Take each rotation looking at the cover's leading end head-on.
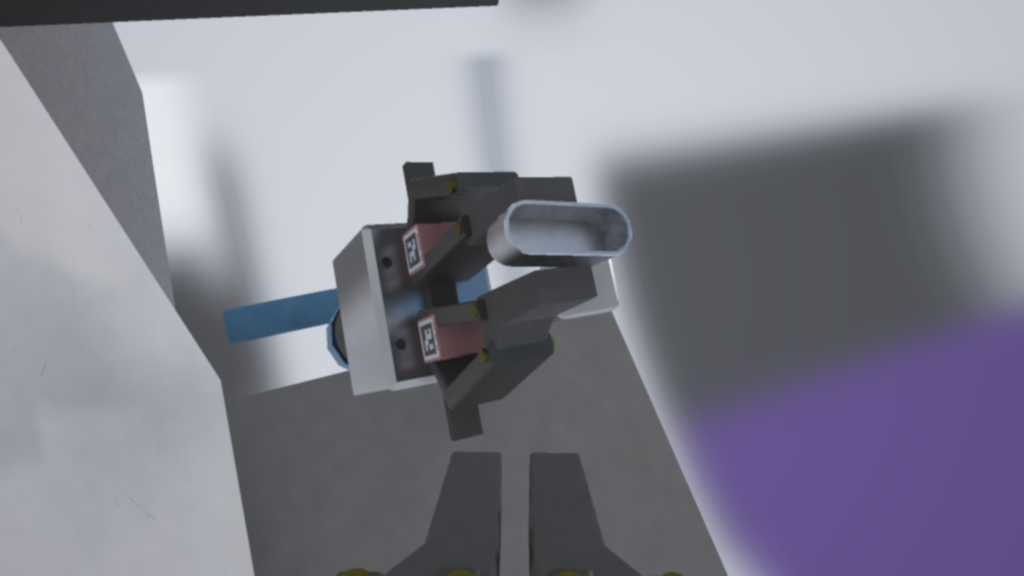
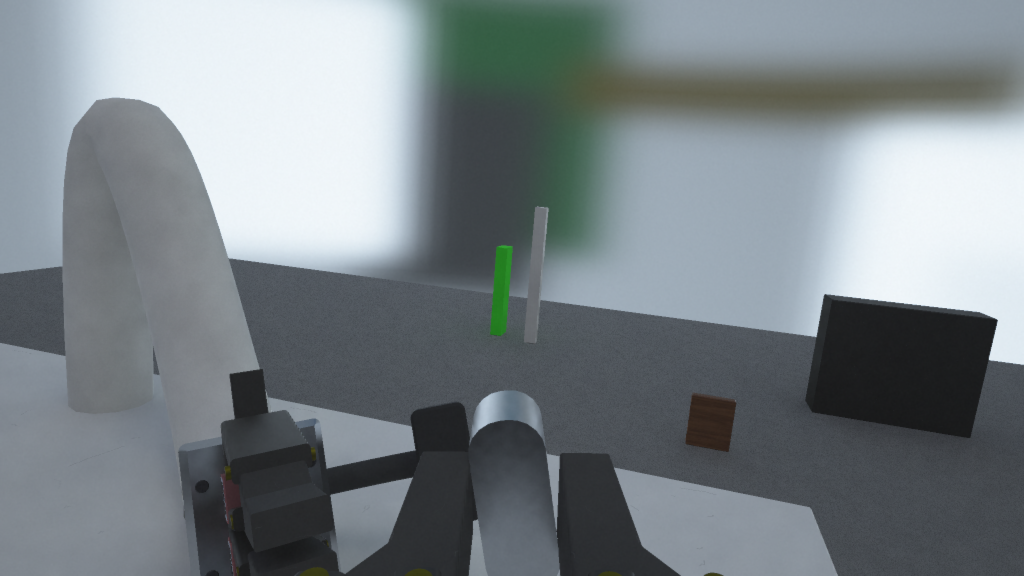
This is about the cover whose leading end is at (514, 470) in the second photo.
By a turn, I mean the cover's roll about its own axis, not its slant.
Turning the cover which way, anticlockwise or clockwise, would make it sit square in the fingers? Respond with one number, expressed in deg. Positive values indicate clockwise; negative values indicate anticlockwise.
-8

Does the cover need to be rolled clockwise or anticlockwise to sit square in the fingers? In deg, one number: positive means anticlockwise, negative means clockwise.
8
